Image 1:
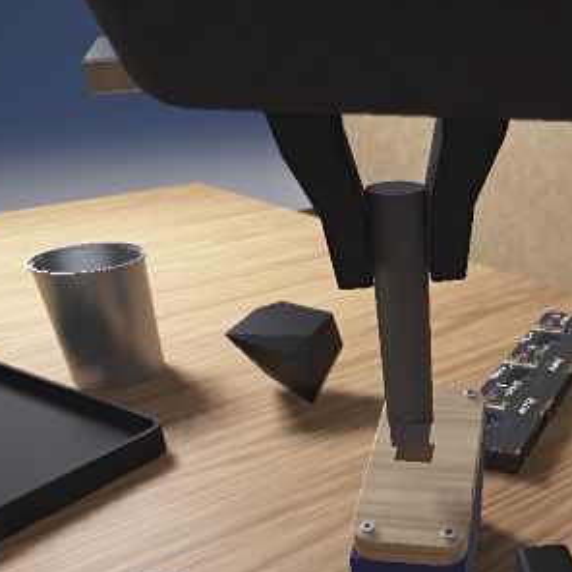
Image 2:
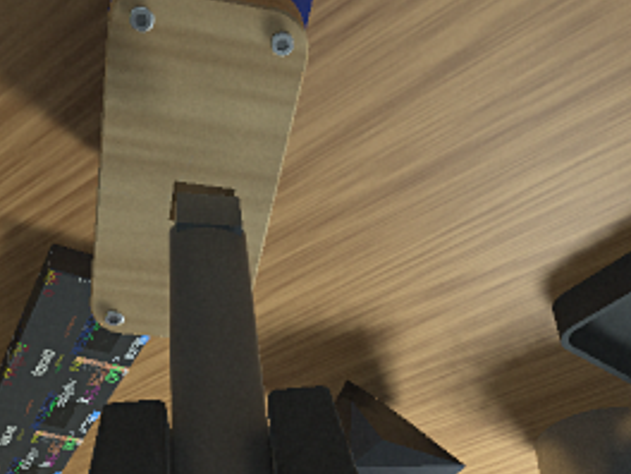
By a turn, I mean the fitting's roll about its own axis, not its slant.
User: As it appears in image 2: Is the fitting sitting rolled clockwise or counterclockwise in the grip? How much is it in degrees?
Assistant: 9° clockwise
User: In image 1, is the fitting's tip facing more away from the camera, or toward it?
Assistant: Away
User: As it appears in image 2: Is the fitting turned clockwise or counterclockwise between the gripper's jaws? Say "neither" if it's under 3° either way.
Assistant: Clockwise
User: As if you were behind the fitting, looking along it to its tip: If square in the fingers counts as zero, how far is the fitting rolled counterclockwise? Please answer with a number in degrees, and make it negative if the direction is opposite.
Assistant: -9
